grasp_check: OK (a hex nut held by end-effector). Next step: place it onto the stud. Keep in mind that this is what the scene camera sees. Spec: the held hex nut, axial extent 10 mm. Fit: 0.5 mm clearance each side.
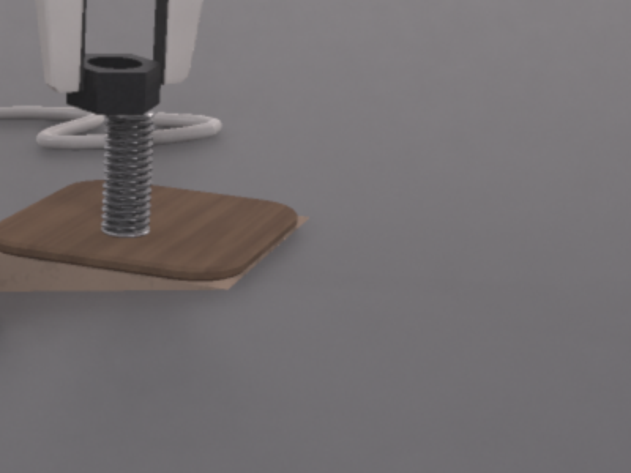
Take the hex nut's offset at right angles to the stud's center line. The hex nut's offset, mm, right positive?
-3.9 mm
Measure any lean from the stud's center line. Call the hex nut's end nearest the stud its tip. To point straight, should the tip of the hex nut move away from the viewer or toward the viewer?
toward
